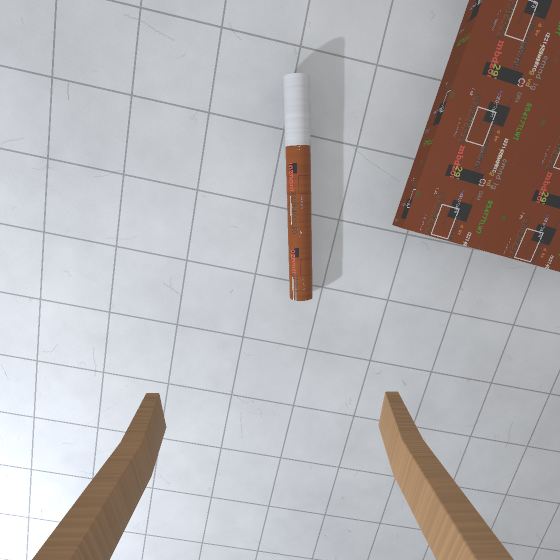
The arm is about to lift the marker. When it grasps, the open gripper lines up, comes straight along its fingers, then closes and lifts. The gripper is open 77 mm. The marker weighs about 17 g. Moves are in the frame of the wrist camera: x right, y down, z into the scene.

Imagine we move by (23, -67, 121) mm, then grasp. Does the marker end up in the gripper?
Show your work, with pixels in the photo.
Open fingertips: (253, 248) and (366, 248)
Their height above the table: 7 mm
Way in: clear.
The fingers overlap it by 12 mm from their tips.
Width at the pads: 17 mm
Once gripped, the pads press on it head-on.
Weight: about 17 g
Center of mass: (299, 194)
The pads can hold that.
Answer: Yes.

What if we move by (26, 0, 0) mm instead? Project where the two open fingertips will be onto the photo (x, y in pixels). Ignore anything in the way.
(237, 411) and (454, 409)

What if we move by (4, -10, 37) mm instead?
(198, 360) and (369, 359)
